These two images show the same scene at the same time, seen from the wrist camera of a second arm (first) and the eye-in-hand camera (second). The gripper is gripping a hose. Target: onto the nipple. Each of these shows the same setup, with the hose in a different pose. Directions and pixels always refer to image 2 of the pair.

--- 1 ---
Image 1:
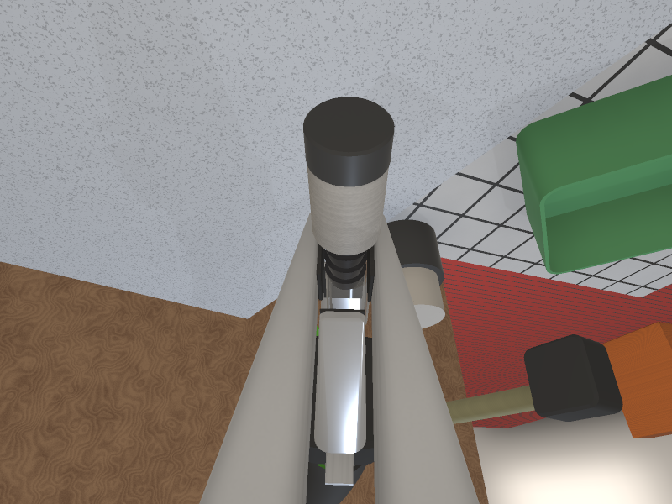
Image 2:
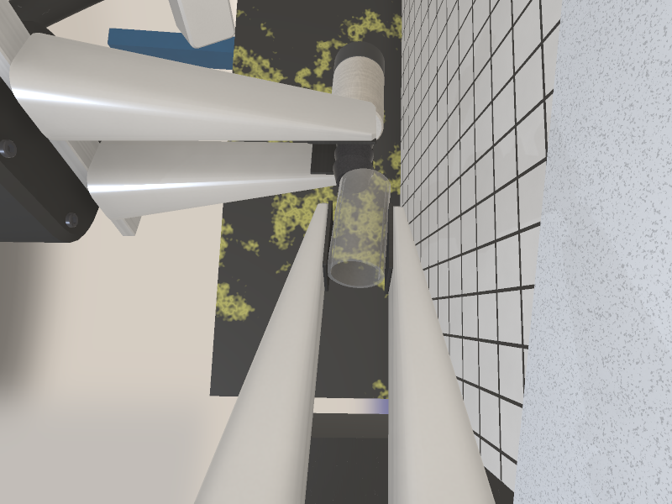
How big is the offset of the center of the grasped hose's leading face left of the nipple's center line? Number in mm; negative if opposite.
-4
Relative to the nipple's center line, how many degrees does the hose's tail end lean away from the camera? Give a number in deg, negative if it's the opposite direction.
0
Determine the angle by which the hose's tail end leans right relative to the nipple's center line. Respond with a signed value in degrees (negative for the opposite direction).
-3
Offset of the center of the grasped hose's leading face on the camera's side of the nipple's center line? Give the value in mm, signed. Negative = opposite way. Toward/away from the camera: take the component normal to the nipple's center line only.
1
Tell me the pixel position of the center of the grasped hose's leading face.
(365, 185)
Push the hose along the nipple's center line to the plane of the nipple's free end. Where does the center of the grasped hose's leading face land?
(365, 181)

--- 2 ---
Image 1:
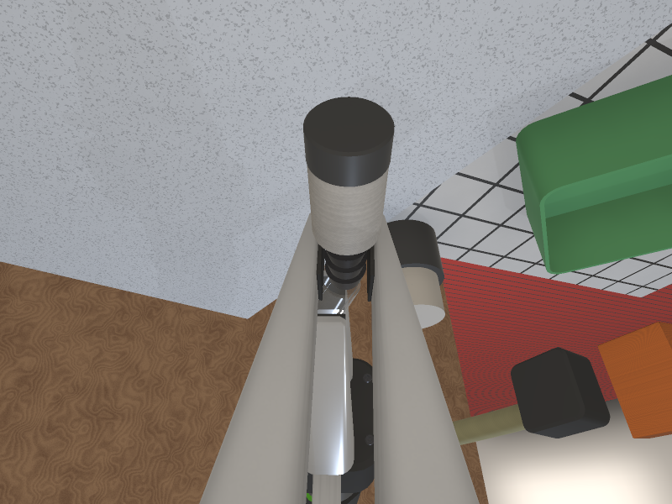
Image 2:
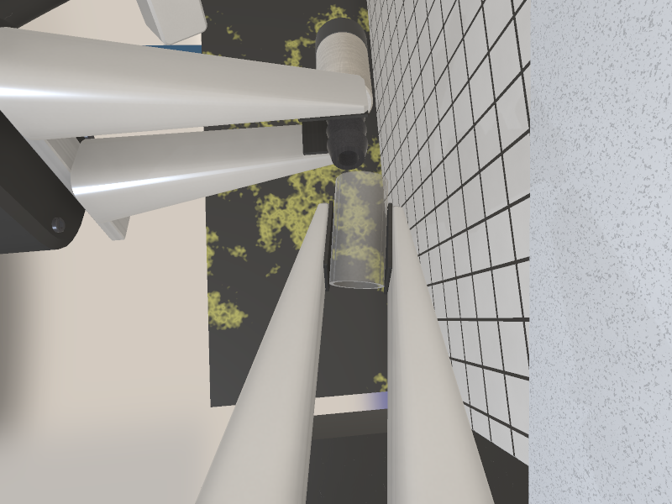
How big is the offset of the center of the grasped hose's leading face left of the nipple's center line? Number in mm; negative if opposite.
-4
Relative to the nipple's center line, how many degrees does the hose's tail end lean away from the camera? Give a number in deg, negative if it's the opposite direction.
20
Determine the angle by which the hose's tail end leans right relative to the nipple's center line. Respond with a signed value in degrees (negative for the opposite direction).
-7
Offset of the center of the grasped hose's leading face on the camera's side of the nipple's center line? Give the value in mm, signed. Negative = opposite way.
-2
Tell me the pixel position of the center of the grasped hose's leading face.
(362, 180)
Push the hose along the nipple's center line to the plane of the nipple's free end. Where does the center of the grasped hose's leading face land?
(360, 162)

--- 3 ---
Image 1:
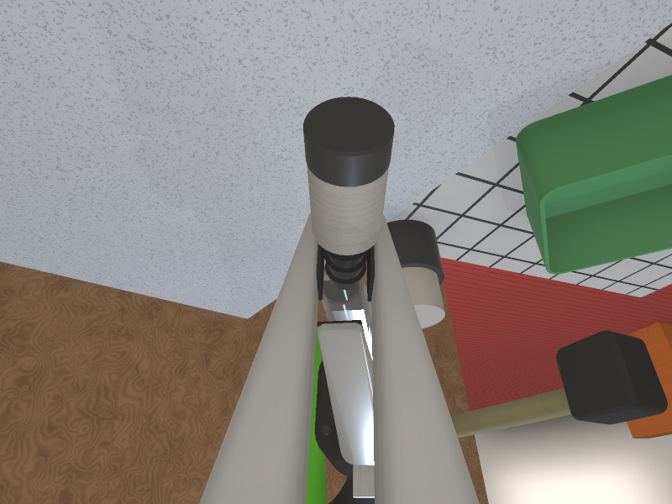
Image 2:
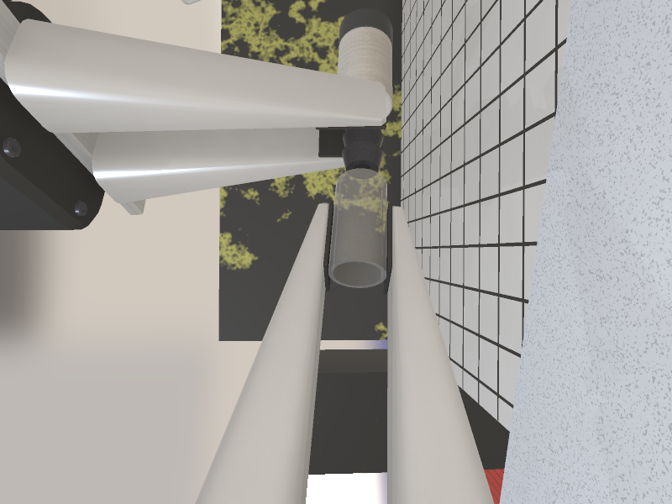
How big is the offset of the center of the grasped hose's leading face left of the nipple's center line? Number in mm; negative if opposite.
0
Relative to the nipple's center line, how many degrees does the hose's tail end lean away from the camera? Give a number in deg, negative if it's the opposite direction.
-8
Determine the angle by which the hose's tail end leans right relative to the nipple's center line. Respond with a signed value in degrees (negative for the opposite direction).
-1
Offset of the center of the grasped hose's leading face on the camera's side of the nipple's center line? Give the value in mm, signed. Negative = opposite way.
-1
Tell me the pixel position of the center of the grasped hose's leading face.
(361, 185)
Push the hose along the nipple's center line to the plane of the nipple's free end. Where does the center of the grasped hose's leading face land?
(361, 172)

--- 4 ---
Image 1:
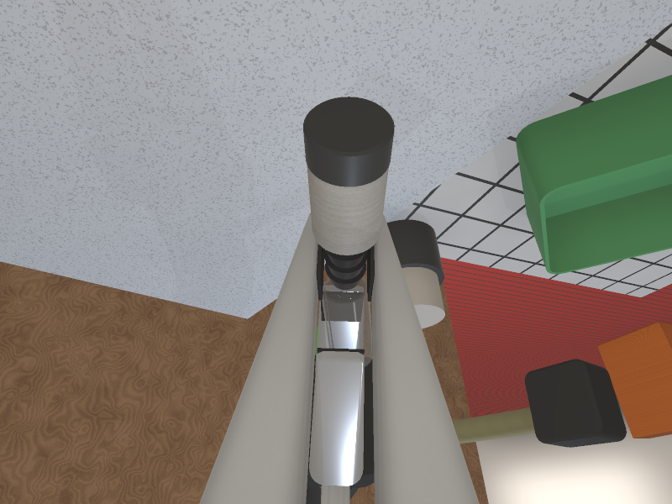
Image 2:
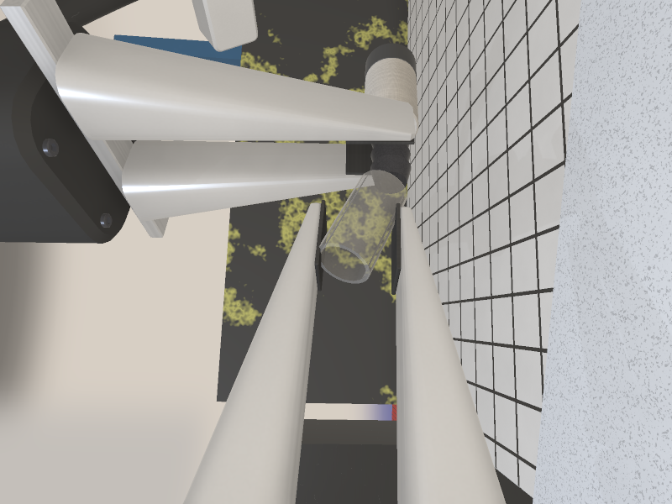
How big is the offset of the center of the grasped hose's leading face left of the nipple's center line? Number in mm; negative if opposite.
2
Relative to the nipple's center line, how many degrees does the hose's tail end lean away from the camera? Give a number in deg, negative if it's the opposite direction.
-8
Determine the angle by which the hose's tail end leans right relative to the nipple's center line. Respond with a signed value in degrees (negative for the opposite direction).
-19
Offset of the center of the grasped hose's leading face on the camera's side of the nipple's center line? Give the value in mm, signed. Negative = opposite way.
0
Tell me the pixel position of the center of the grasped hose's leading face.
(382, 190)
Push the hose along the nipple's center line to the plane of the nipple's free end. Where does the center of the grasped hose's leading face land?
(382, 183)

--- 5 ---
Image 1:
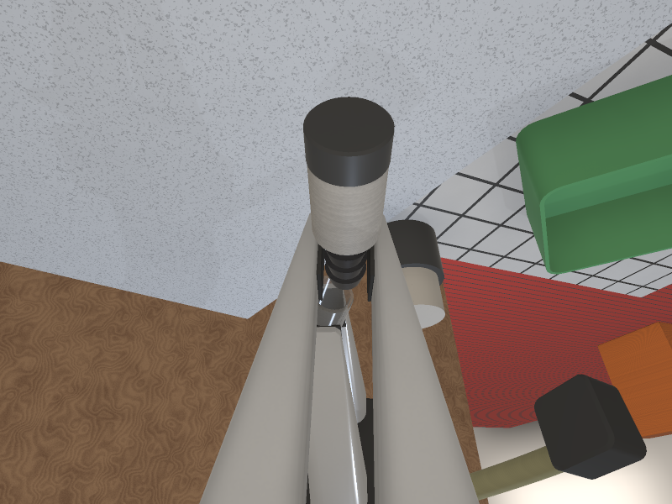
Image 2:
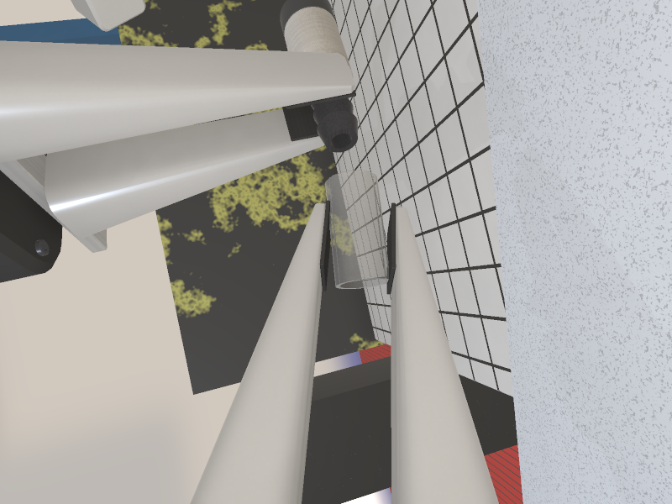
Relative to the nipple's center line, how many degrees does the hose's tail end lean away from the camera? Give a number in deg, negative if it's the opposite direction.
12
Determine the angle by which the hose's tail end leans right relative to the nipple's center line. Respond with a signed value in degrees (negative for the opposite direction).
-9
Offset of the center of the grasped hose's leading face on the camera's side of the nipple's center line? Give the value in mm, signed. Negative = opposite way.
-5
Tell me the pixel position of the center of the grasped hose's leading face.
(351, 180)
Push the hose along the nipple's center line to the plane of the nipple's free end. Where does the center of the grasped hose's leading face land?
(342, 150)

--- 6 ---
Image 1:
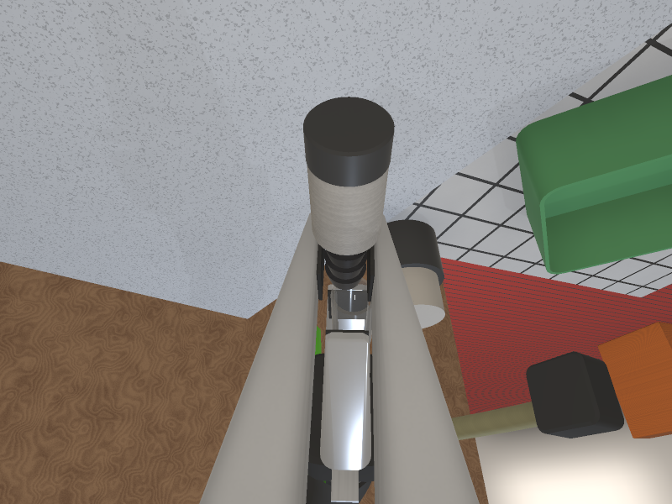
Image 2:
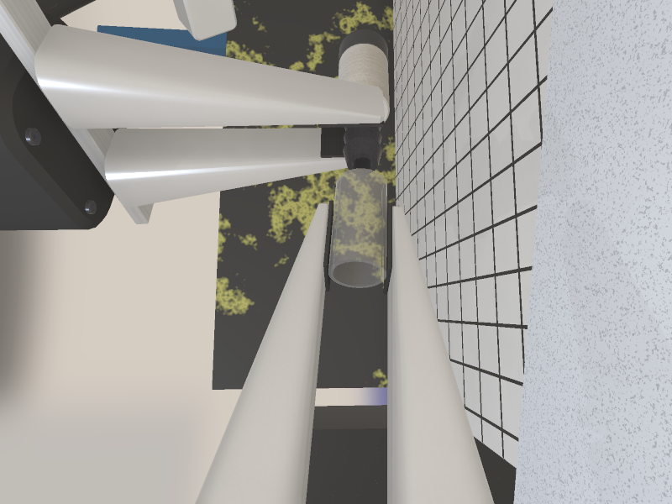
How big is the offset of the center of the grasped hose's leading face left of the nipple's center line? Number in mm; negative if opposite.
0
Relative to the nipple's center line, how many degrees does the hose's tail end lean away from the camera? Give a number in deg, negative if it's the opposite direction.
-1
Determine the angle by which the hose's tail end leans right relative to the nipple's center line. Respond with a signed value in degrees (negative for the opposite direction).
-2
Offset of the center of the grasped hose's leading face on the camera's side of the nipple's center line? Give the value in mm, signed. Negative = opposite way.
3
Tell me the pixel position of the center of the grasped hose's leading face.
(361, 185)
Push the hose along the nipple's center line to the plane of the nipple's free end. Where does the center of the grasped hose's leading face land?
(361, 158)
